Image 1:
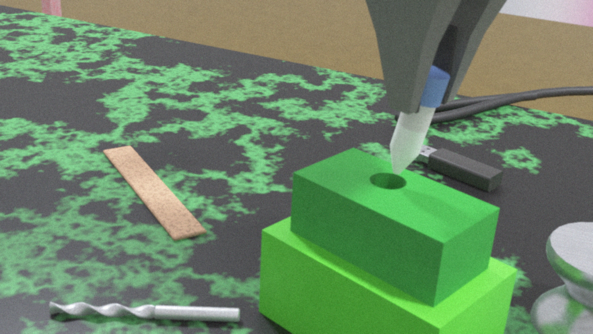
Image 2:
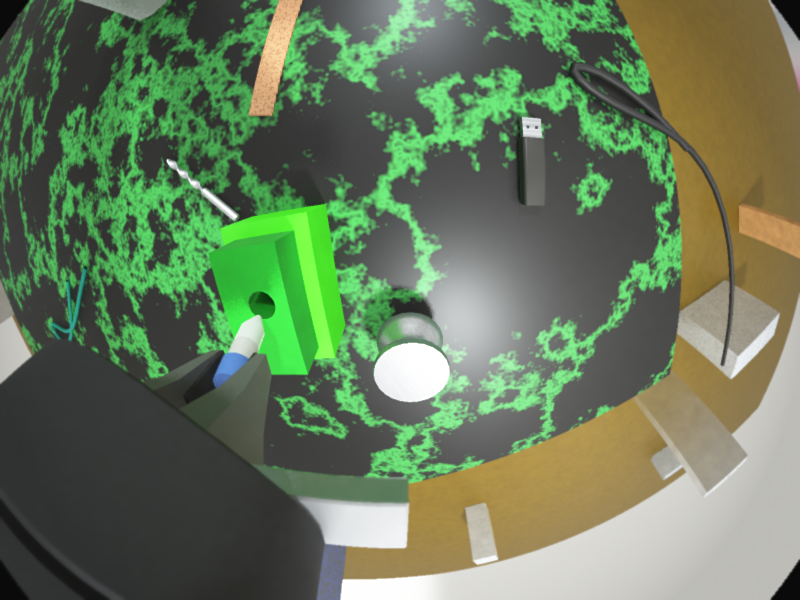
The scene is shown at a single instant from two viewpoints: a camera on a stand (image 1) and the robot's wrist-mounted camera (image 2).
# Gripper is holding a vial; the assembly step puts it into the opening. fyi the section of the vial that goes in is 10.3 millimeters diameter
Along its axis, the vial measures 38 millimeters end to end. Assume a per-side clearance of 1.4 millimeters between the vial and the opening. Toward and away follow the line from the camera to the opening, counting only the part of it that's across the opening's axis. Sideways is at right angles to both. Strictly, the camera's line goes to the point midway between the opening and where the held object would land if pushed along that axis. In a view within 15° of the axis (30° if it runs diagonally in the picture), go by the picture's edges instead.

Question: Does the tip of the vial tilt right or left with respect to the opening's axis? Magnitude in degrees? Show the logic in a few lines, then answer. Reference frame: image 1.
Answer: Tip at [396, 172]
30 mm back along its center line: [423, 94]
If it were straight, that would be at [406, 90]
The difference has a component of 17.4 px right
At about 3.08 px/mm, that's 17.4 / 3.08 = 5.6 mm
Its rear end leans asin(5.6 / 30) = 11° that way, so its tip points left
Answer: left, 11°

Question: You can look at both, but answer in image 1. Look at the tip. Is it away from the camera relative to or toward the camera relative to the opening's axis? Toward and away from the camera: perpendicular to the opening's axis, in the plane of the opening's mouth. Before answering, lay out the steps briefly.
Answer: Image 1: tip at [396, 172], opening at [388, 180]
Image 2: tip at [258, 317], opening at [261, 305]
Let g be the gap along the axis, d the offset away from image 1's camera, and s the offset to the right in image 1
s ≈ 2.5 mm
In image 1 it looks 3.2 mm out along the axis: 0.9 g + 0.44 d = 3.2
In image 2 it looks 4.6 mm out along the axis: 0.59 g - 0.81 d + 0.02 s = 4.6
Solving: g = 4.6 mm, d = -2.2 mm
Answer: toward
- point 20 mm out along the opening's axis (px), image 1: [394, 128]
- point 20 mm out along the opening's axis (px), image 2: [241, 328]
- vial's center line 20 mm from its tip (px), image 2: [244, 349]
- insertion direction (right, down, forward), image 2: [0.00, -0.41, 0.91]
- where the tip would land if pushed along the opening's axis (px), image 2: [262, 312]
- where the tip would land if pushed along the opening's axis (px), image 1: [394, 184]
